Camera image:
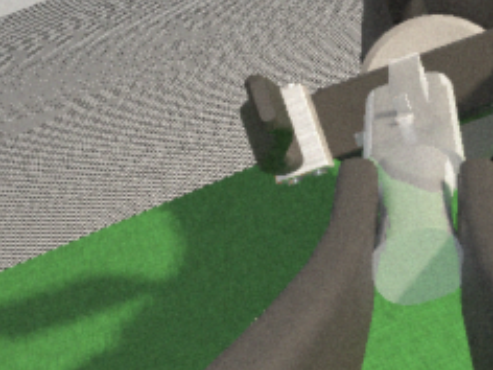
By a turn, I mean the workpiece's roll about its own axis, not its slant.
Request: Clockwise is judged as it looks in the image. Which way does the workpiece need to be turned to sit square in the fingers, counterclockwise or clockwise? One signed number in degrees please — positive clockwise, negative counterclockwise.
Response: 17
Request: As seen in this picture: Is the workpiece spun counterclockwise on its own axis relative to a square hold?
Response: Yes
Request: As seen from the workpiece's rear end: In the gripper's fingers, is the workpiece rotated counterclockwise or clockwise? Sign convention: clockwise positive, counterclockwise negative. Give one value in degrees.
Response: -17
